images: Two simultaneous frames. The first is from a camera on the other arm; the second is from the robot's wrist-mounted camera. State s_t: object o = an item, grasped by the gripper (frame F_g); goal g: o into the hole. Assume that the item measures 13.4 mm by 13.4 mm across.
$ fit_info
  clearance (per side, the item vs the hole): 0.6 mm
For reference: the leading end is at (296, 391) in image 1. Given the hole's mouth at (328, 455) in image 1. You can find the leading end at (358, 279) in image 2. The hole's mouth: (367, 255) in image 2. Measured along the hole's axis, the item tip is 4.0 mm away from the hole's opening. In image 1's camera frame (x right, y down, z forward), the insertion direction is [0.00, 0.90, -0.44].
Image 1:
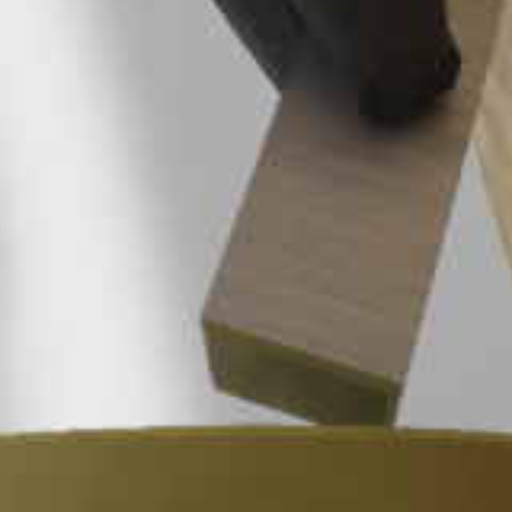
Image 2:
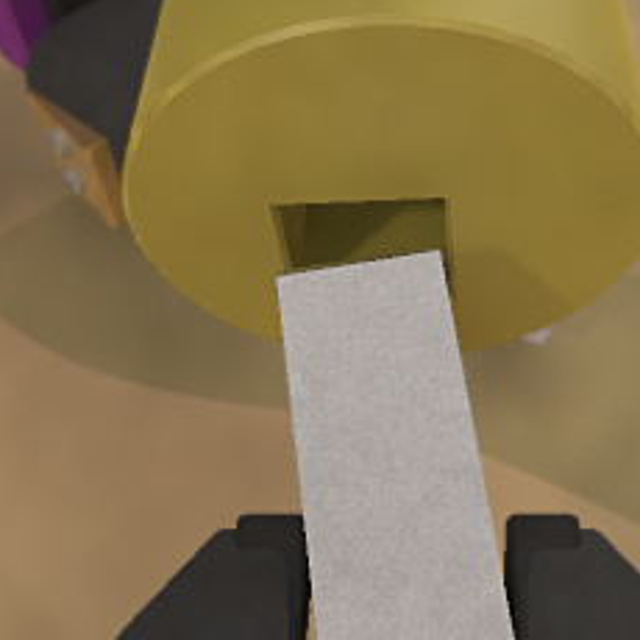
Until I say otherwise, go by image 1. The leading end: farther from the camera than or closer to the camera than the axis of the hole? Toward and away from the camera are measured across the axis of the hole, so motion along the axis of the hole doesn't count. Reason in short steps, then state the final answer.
Image 1: leading end at (296, 391), hole at (328, 455)
Image 2: leading end at (358, 279), hole at (367, 255)
Let g be the gap along the axis, d the offset away from image 1's camera, and s the offset to the right in image 1
s ≈ -2.0 mm
In image 1 it looks 4.0 mm out along the axis: 1.0 g - 0.07 d = 4.0
In image 2 it looks -0.7 mm across the axis (right is positive): 1.0 d + 0.05 s = -0.7
Solving: g = 4.0 mm, d = -0.6 mm
Answer: Closer
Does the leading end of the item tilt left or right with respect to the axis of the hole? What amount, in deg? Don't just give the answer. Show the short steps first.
Leading end at (296, 391)
20 mm back along its center line: (376, 136)
If it were straight, that would be at (290, 107)
The difference has a component of 85.4 px right
At about 13.4 px/mm, that's 85.4 / 13.4 = 6.4 mm
Its tail end leans asin(6.4 / 20) = 19° that way, so its leading end points left
Answer: Left, 19°
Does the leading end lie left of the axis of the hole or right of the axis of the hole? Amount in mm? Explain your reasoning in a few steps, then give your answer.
Leading end at (296, 391), hole at (328, 455)
Gap along the axis ≈ 4.0 mm
Pushed straight in, it lands at (297, 455)
Its miss has a component of 30.7 px left
Scale that way ≈ 15.17 px/mm
Offset = 30.7 / 15.17 = 2.0 mm
Answer: Left, 2.0 mm
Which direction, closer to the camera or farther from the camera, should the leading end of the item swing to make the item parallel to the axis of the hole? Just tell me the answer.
Farther
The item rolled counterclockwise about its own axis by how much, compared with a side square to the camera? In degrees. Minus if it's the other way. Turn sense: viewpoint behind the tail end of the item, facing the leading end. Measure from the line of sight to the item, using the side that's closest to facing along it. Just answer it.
-5
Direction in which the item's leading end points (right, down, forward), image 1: [-0.32, 0.78, -0.54]
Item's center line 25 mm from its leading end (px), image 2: (407, 603)
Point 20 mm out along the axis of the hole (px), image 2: (361, 472)
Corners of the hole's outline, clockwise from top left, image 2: (276, 208), (444, 201), (450, 298), (297, 304)
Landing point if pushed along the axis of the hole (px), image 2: (359, 241)
